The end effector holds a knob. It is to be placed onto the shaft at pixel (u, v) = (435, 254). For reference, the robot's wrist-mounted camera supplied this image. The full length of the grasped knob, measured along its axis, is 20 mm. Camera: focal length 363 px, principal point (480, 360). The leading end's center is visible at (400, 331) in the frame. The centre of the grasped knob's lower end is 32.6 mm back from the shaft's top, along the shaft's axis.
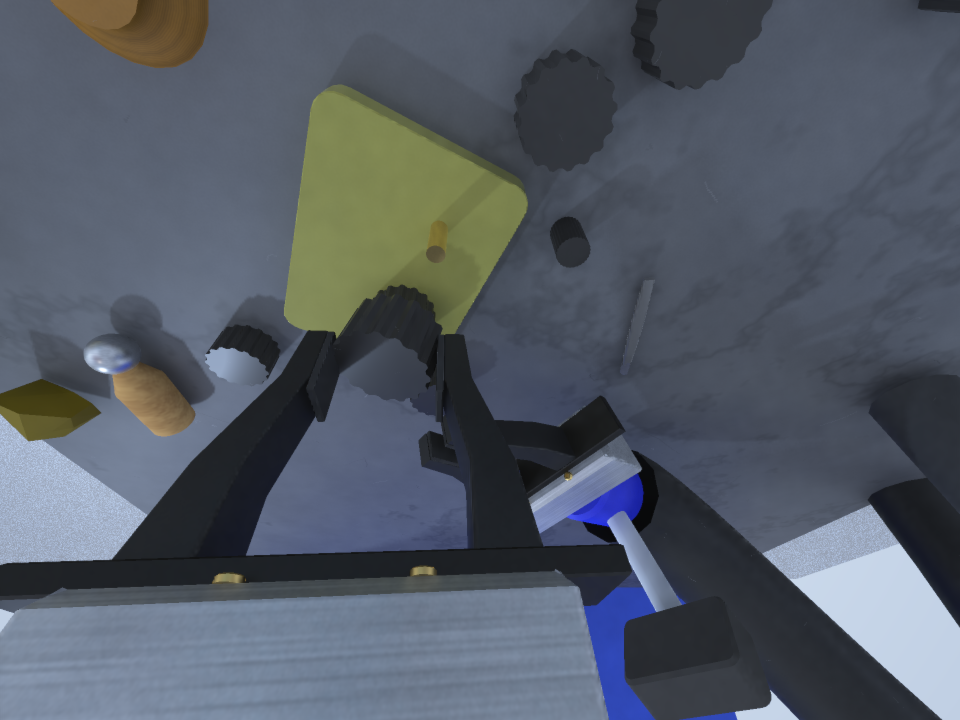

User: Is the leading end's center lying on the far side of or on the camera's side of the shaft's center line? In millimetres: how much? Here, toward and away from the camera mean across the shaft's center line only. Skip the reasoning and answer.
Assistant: 16.9 mm to the far side

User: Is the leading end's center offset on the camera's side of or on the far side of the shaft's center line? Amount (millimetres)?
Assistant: 16.9 mm to the far side

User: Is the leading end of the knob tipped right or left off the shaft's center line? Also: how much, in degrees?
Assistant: 11 degrees right
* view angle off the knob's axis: 47 degrees
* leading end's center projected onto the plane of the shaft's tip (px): (410, 283)
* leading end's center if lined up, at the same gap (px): (429, 301)
